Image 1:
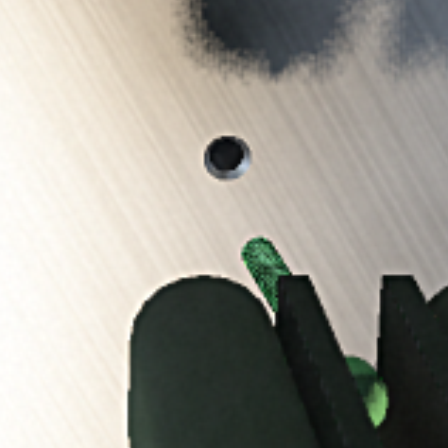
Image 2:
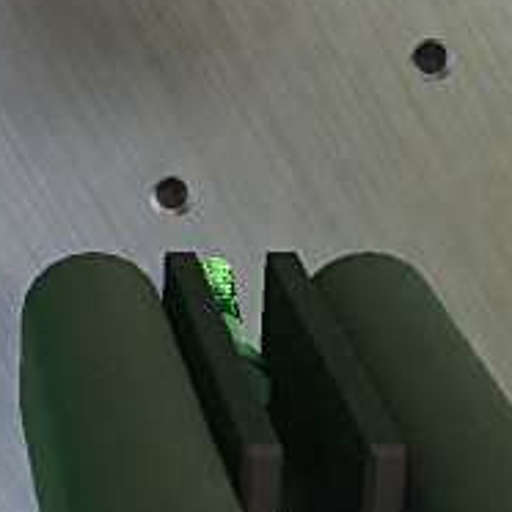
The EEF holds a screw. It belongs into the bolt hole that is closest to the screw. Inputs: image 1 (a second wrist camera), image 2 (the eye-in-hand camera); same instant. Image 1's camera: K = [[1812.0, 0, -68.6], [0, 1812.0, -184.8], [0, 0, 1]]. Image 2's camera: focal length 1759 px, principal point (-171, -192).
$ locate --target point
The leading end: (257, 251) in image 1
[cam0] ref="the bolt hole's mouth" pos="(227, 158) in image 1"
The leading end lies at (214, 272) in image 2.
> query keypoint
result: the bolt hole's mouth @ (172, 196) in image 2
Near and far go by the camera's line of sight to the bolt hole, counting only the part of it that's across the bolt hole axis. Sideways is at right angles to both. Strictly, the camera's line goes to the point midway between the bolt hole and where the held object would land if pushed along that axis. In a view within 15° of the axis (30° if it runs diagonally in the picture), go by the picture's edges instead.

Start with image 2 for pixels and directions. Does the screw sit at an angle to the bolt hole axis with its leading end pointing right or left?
Right

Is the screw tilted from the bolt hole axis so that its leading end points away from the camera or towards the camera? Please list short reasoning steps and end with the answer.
Leading end at (214, 272)
10 mm back along its center line: (222, 320)
If it were straight, that would be at (240, 329)
The difference has a component of 14.2 px towards the camera
At about 10.9 px/mm, that's 14.2 / 10.9 = 1.3 mm
Its back end leans asin(1.3 / 10) = 7° that way, so its leading end points away from the camera
Answer: Away
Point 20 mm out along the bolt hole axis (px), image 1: (265, 253)
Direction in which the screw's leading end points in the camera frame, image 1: [-0.15, -0.29, 0.95]
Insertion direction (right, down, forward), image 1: [0.00, -0.22, 0.98]
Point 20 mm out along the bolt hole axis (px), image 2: (216, 294)
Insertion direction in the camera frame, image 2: [0.00, -0.22, 0.98]
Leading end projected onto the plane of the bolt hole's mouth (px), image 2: (175, 187)
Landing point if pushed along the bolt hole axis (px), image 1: (224, 167)
